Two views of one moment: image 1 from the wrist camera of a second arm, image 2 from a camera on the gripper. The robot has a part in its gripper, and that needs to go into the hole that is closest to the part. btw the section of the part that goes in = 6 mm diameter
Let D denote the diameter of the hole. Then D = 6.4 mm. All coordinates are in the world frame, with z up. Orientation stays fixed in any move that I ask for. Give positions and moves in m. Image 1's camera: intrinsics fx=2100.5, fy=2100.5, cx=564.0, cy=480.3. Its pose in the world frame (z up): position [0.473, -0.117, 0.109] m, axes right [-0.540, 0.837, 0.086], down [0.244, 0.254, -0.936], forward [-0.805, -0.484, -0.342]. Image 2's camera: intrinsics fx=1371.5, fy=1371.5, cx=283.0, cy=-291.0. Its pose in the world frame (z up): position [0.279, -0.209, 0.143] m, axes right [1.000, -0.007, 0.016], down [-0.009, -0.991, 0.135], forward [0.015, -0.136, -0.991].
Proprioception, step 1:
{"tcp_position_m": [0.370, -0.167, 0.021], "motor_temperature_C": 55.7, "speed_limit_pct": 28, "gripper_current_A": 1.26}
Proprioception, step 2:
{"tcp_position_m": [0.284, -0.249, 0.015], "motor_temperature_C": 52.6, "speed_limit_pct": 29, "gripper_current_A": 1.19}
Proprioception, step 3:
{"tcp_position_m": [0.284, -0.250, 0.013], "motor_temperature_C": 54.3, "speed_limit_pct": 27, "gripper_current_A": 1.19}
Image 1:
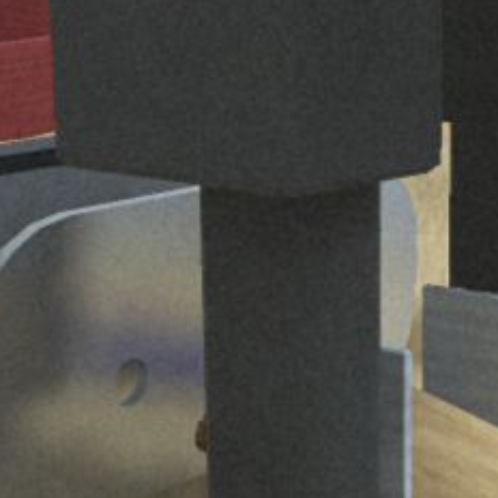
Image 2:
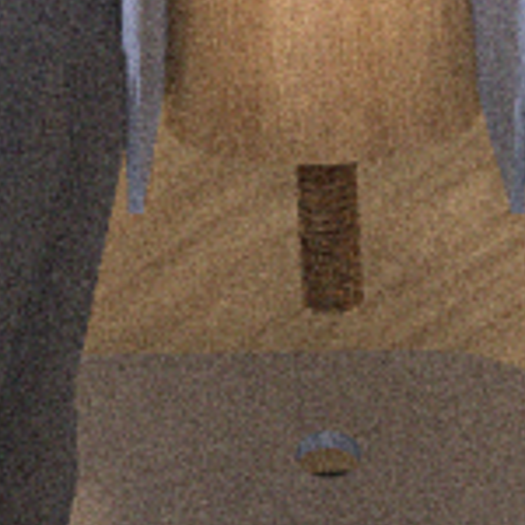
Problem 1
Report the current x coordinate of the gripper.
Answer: 0.284 m
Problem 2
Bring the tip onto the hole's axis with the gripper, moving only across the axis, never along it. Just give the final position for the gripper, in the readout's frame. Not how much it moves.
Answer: [0.283, -0.250, 0.016]
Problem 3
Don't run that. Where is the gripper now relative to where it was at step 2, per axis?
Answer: [0.000, -0.001, -0.002]
